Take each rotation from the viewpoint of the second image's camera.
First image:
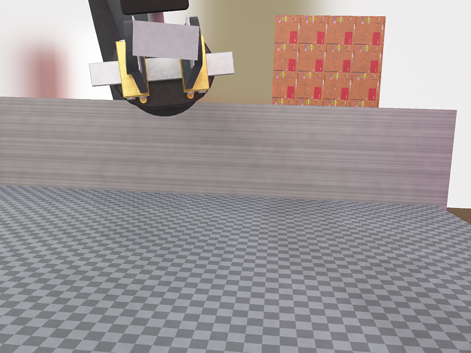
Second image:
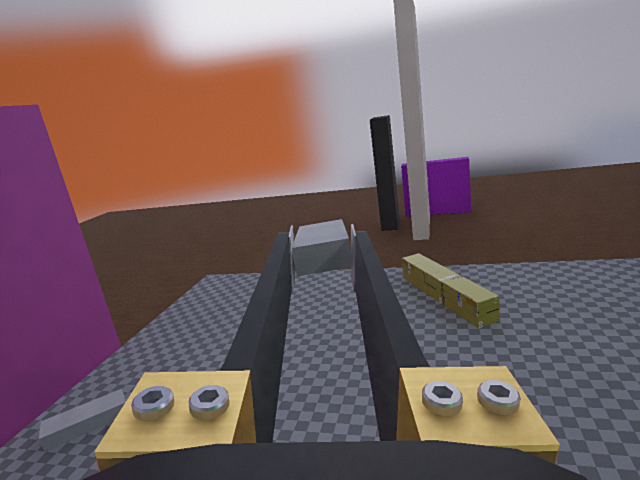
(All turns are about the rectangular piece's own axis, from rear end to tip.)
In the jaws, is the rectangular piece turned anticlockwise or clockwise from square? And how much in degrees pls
anticlockwise, 8.8°

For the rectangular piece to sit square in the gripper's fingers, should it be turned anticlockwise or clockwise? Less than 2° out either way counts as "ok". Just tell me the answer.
clockwise
